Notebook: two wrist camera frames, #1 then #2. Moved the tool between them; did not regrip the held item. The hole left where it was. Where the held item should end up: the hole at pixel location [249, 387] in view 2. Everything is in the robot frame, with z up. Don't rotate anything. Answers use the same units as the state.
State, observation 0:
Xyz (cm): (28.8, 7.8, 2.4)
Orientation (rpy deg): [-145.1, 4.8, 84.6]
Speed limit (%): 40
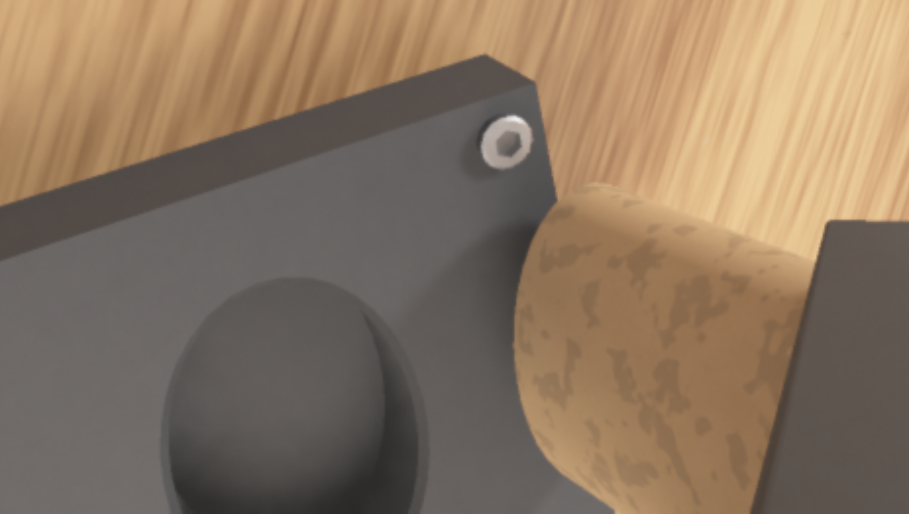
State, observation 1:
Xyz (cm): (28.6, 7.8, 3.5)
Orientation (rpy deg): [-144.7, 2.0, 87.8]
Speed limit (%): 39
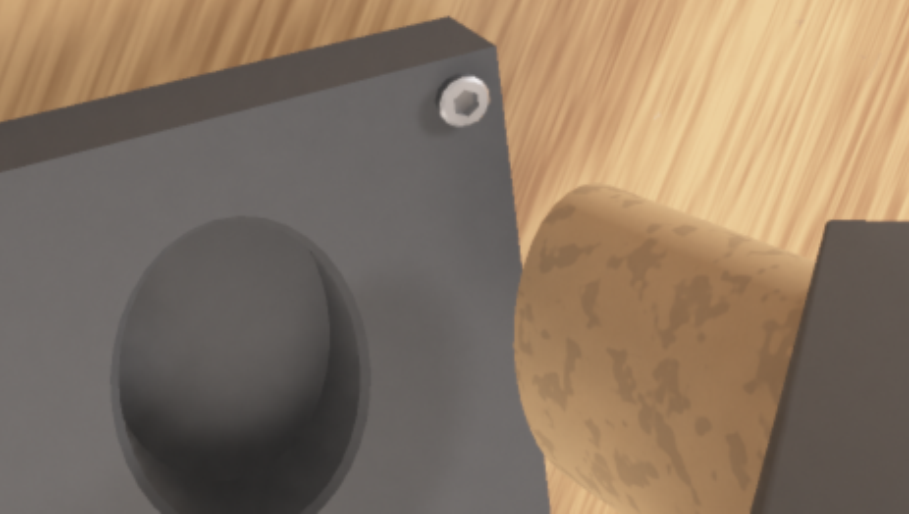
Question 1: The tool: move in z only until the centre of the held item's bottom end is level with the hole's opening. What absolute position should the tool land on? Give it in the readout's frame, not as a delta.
(28.6, 7.8, 1.8)
